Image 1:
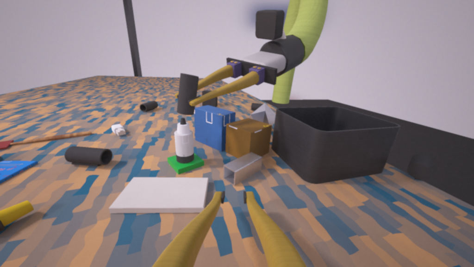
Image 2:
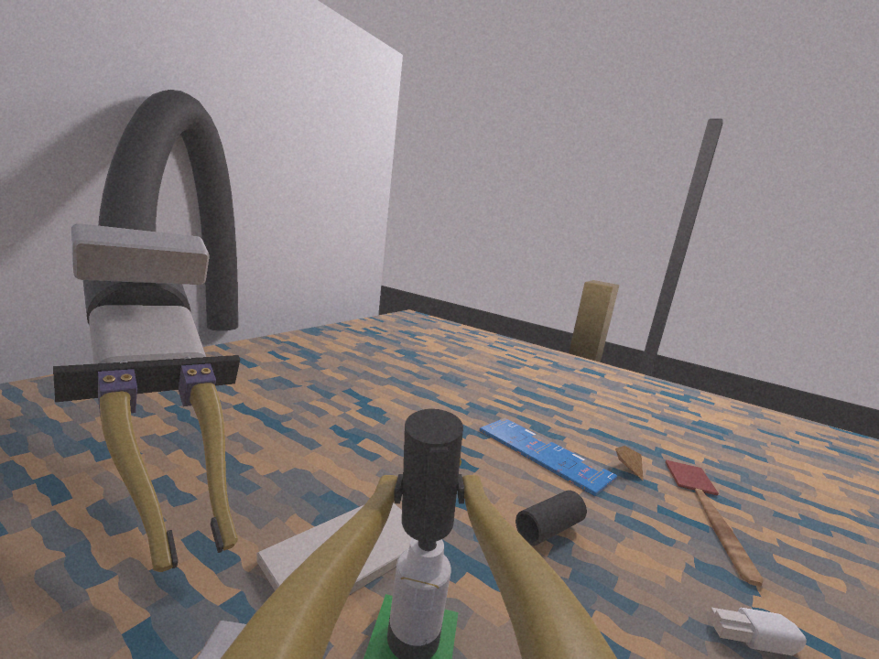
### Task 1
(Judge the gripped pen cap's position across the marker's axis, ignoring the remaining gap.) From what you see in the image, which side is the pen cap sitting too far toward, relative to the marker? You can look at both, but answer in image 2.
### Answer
The left
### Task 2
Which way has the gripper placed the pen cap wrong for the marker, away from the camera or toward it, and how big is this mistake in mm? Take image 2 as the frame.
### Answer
Toward the camera, 3 mm.
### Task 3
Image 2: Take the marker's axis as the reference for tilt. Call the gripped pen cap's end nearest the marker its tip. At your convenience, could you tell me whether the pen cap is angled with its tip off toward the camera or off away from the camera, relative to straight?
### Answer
Away
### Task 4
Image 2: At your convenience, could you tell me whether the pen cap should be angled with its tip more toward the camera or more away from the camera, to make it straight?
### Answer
Toward
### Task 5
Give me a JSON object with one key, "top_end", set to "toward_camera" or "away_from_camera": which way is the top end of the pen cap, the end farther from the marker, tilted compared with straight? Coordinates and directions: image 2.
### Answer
{"top_end": "toward_camera"}
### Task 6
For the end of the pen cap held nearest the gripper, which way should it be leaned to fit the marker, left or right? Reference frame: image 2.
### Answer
right
